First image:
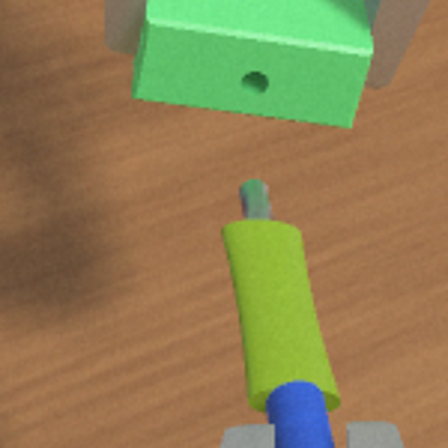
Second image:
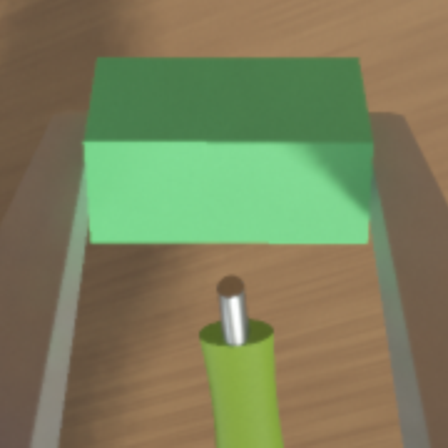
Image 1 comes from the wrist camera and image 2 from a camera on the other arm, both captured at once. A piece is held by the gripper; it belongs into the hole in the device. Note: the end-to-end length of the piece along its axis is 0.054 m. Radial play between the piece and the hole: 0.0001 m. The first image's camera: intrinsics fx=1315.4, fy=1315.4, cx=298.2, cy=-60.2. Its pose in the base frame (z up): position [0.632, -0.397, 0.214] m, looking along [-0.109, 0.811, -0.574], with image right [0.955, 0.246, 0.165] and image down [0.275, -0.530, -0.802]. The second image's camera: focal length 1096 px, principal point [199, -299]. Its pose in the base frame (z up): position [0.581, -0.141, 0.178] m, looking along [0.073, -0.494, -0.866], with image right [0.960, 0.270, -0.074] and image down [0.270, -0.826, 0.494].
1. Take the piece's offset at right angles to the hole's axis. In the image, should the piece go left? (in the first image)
No
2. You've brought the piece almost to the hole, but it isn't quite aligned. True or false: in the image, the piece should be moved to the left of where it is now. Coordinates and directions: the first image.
False
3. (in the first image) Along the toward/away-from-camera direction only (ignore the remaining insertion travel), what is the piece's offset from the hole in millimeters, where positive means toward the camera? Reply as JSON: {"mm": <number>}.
{"mm": -2.9}
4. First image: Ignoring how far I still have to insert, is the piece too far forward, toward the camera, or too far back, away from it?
It's too far back.
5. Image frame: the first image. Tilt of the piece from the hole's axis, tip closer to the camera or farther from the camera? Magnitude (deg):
0°
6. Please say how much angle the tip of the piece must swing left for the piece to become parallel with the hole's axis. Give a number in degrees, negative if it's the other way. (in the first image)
-5
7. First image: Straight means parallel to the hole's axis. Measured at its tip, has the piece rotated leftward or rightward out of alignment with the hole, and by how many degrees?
Leftward, 5°
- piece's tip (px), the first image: [253, 190]
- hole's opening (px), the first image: [254, 83]
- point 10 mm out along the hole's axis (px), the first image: [257, 126]
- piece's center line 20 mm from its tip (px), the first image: [274, 299]
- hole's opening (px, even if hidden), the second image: [233, 193]
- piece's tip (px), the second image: [230, 286]
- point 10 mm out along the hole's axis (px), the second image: [233, 251]
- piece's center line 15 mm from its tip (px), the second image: [240, 366]
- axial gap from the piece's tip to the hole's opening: 19.8 mm
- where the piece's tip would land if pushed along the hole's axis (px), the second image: [230, 174]
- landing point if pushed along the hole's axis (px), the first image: [248, 100]
